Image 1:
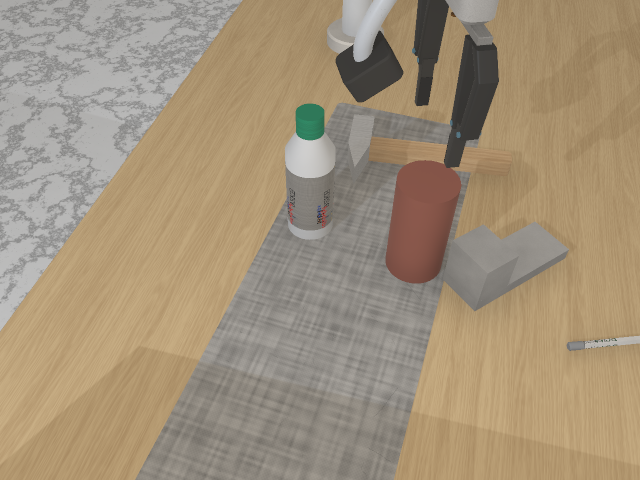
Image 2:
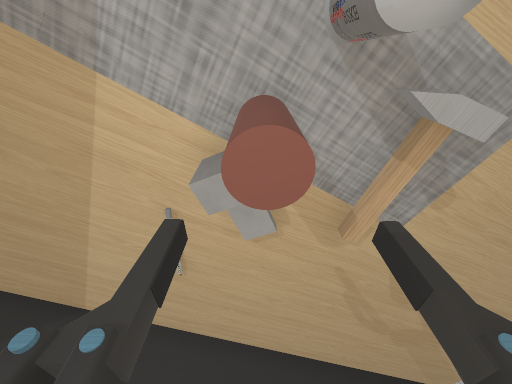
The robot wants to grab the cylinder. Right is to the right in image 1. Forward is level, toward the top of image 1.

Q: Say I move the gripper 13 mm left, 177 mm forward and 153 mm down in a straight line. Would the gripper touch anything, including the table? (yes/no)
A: yes
